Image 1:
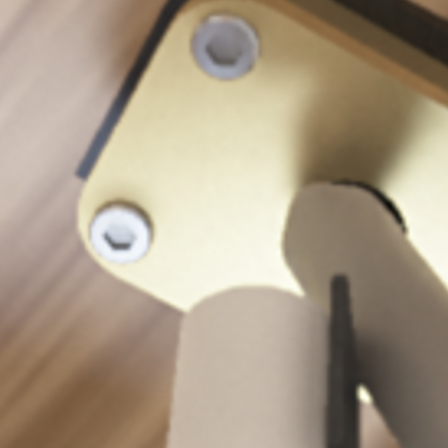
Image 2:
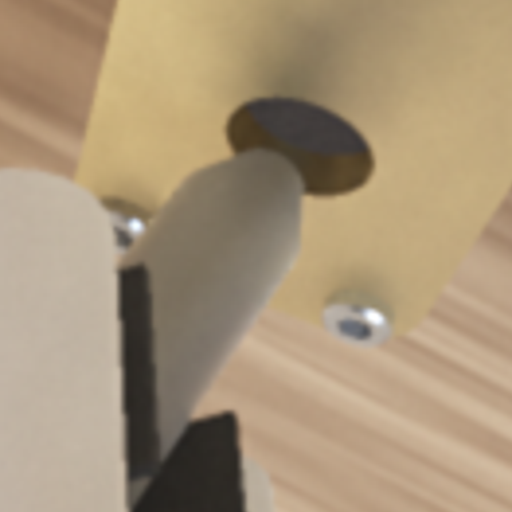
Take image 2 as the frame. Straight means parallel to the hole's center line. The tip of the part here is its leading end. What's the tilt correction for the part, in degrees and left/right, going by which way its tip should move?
10° left

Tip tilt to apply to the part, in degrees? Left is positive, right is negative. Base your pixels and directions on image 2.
+10°

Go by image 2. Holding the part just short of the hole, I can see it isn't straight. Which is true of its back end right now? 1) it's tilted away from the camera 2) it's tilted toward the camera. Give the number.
2

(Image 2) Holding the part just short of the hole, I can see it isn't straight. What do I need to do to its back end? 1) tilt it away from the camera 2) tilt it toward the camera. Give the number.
1

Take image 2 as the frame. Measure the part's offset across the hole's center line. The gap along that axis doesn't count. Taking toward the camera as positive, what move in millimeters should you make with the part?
4.4 mm

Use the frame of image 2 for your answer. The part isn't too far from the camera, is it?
Yes, it is.

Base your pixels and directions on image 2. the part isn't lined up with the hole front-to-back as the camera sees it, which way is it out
back, away from the camera

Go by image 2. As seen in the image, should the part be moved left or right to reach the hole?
Right

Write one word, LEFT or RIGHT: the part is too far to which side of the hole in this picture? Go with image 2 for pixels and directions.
LEFT
